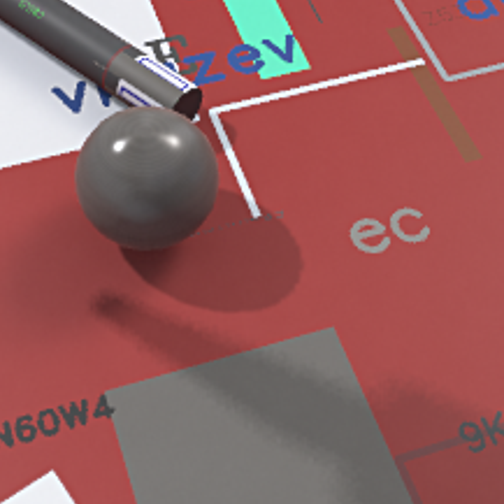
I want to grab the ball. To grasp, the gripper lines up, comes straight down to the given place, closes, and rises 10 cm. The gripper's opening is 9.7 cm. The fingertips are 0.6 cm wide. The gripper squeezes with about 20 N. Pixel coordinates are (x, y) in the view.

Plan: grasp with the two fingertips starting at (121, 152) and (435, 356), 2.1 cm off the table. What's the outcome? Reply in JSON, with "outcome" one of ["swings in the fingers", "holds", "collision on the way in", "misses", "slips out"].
{"outcome": "collision on the way in"}
